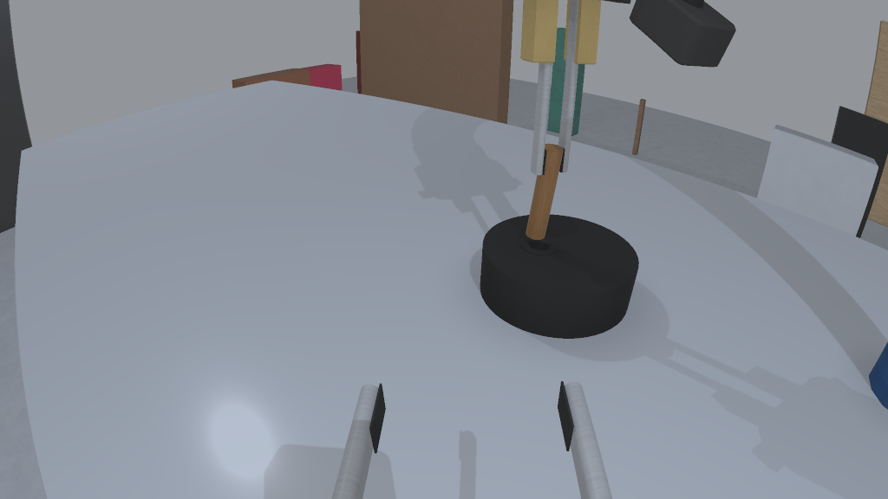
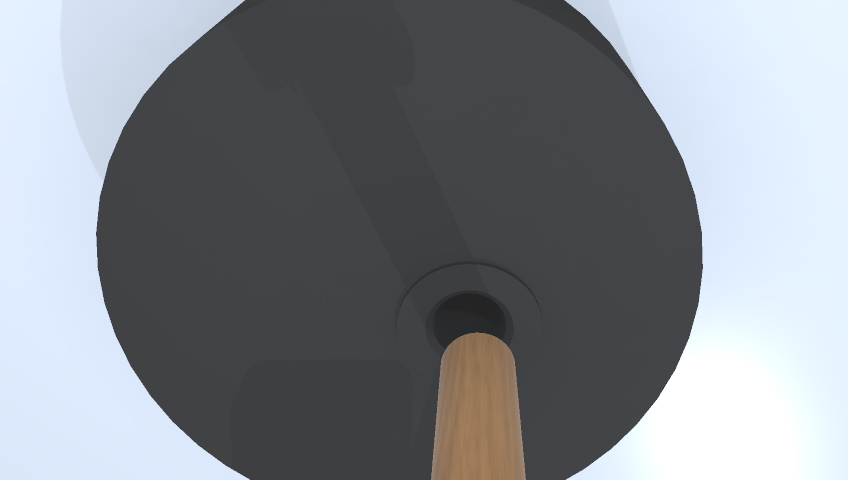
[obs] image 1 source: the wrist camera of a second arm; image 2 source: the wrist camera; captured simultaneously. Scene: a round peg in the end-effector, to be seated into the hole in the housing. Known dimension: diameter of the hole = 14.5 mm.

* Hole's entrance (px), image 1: [539, 244]
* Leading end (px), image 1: [535, 234]
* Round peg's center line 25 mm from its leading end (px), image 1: [541, 204]
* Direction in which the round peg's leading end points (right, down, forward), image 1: [-0.07, 0.81, 0.58]
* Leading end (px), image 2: [477, 366]
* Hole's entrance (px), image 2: [469, 329]
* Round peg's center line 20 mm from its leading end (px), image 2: [478, 419]
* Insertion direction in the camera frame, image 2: [0.04, -0.42, 0.91]
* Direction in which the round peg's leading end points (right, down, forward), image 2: [0.06, -0.31, 0.95]
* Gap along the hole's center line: 6.3 mm
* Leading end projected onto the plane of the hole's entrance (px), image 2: [477, 349]
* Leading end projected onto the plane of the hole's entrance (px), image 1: [534, 242]

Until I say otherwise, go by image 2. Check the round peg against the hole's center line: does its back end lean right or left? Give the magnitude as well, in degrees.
0.5 degrees left

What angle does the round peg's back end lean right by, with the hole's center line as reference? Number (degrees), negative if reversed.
-0.5

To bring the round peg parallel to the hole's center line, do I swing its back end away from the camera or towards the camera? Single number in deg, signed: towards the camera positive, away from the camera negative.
-7.0

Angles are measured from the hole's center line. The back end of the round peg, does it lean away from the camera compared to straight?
No

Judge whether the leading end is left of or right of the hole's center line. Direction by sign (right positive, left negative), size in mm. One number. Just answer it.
1.5

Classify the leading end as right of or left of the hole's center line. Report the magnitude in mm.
1.5 mm right

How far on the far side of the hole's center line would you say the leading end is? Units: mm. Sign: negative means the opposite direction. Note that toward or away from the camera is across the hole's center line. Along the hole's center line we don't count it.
4.5

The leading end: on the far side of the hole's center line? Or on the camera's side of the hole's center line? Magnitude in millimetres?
4.5 mm to the far side

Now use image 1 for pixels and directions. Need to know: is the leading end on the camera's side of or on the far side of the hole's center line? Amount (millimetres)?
2.8 mm to the far side

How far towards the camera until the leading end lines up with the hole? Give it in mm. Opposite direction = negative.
2.8

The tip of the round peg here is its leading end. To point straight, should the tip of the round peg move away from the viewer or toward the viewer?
toward
